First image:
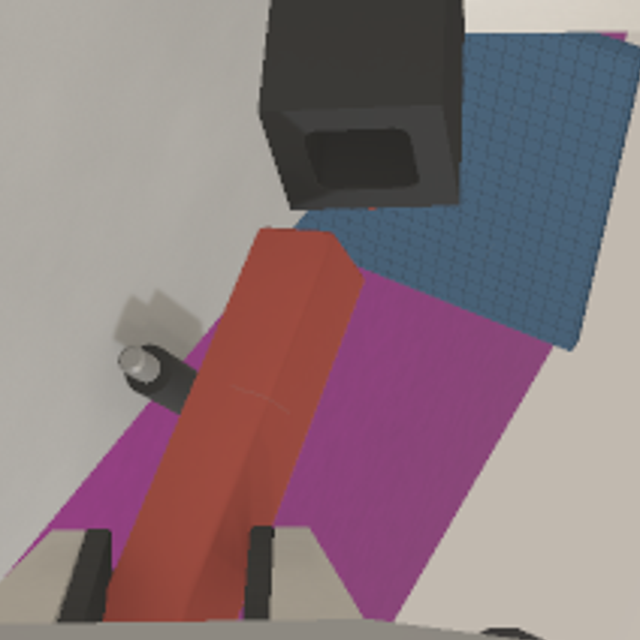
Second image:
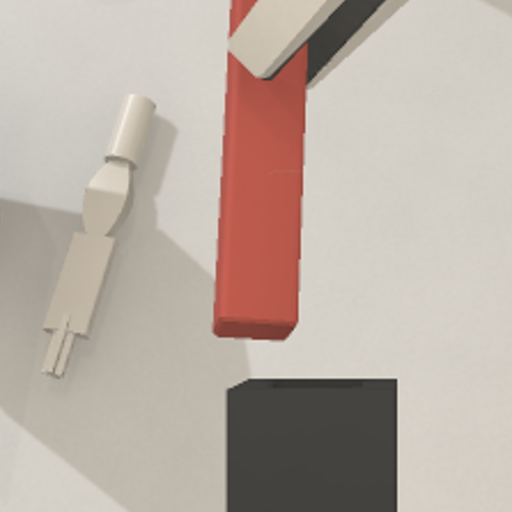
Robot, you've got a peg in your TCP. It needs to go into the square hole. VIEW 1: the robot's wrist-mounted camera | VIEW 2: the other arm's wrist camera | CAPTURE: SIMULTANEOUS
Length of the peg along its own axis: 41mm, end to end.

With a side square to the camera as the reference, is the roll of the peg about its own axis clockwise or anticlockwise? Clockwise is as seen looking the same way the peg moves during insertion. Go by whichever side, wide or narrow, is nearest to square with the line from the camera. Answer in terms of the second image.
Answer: Anticlockwise
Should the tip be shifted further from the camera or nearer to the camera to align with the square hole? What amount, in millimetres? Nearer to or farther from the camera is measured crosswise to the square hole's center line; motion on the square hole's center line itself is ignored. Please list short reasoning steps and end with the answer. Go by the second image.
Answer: The second image: tip at (254, 331), square hole at (317, 383)
The first image: tip at (312, 252), square hole at (362, 160)
Let g be the gap along the axis, d the offset away from the second image's camera, and s the offset to the right in the second image
s ≈ -5.7 mm
In the second image it looks 4.9 mm out along the axis: 1.0 g + 0.07 d = 4.9
In the first image it looks -3.4 mm across the axis (right is positive): -0.96 d - 0.29 s = -3.4
Solving: g = 4.5 mm, d = 5.3 mm
Answer: Nearer, 5.3 mm
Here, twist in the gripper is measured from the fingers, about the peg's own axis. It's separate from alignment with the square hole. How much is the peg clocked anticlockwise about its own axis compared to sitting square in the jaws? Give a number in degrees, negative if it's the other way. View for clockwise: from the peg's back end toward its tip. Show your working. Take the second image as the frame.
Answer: Across its tip, its midline runs from (215, 328) to (292, 334)
Square in the fingers, that would run from (217, 332) to (291, 330)
So it's rolled about 25° anticlockwise
Answer: +25
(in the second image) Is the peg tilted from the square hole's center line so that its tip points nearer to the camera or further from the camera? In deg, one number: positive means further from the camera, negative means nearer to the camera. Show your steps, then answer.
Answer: If it were straight, the peg would be seen about 88° from end-on
It's seen about 103° from end-on
Its back end leans 103 - 88 = 15° further from the camera, so its tip points nearer to the camera
Answer: -15
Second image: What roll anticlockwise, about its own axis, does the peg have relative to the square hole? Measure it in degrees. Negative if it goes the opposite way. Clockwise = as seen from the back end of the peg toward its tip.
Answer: +15
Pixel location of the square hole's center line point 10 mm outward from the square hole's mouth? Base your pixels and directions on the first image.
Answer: (354, 270)
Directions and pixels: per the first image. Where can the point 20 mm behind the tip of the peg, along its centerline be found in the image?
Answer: (223, 475)
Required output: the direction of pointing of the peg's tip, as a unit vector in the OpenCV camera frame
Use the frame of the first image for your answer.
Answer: [0.34, -0.79, 0.50]
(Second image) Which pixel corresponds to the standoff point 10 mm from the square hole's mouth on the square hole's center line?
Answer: (317, 271)
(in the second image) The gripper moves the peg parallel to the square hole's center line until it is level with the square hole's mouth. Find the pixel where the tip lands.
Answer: (254, 380)
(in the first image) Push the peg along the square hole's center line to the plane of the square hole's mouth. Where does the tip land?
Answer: (316, 204)
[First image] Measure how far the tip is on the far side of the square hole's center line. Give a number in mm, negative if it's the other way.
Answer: +7.0
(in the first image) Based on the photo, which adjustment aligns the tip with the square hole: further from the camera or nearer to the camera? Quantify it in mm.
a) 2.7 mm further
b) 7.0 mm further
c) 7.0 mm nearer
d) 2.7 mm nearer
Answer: c
